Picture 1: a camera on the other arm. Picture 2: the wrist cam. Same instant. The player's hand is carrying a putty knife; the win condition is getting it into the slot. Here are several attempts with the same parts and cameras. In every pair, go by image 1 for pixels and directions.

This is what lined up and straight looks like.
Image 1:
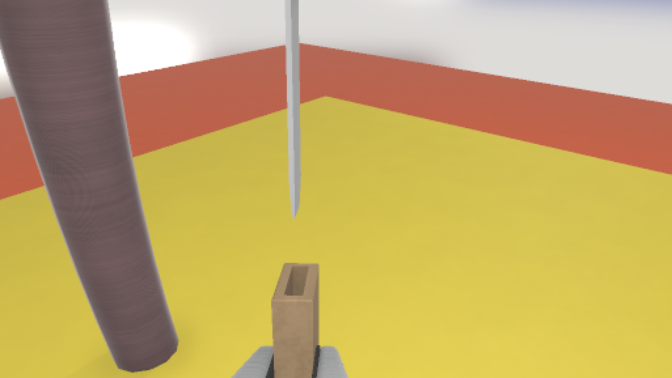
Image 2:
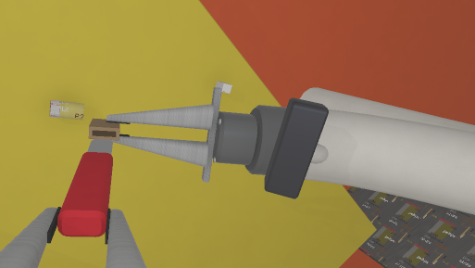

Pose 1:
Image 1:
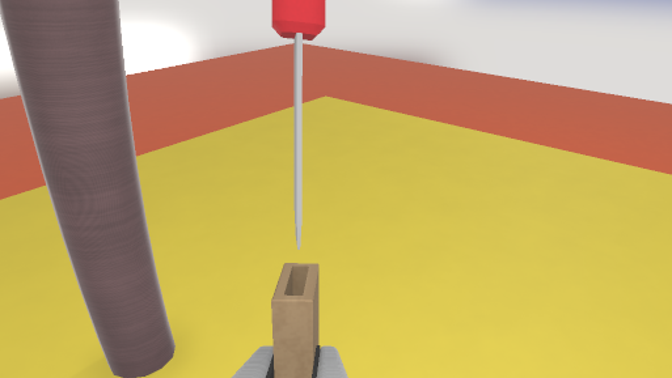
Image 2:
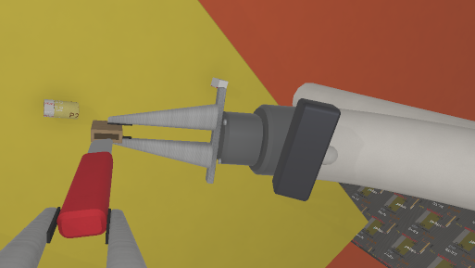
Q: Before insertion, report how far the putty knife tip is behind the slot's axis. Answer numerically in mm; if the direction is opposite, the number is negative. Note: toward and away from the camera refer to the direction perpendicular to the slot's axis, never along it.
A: 2.9
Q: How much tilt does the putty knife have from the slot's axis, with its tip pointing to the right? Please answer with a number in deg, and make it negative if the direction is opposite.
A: -1
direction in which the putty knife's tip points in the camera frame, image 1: [-0.07, 0.94, 0.34]

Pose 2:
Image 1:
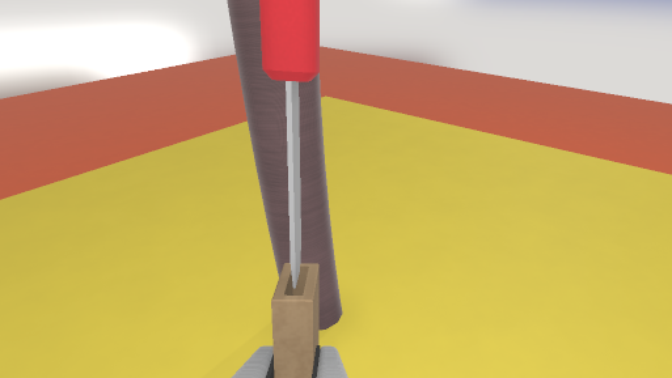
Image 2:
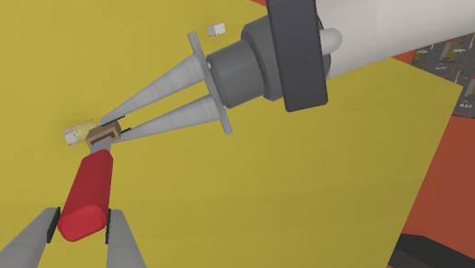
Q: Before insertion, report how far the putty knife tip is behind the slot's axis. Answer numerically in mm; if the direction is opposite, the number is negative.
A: 0.2
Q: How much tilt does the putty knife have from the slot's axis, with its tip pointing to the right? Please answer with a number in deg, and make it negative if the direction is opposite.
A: 0
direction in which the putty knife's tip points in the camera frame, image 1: [-0.06, 0.92, 0.39]
